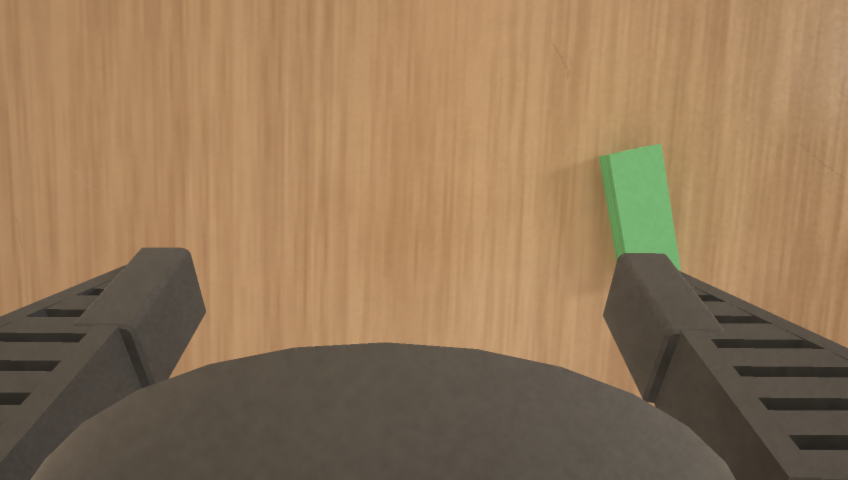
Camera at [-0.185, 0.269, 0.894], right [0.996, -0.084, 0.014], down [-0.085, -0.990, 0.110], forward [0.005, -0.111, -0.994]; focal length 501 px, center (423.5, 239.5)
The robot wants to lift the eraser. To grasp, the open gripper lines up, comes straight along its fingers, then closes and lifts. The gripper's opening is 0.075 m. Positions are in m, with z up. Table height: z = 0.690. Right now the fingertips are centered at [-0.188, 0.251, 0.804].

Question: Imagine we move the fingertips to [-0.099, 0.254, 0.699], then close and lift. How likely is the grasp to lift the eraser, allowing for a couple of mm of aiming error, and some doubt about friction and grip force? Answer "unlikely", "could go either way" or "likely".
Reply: could go either way
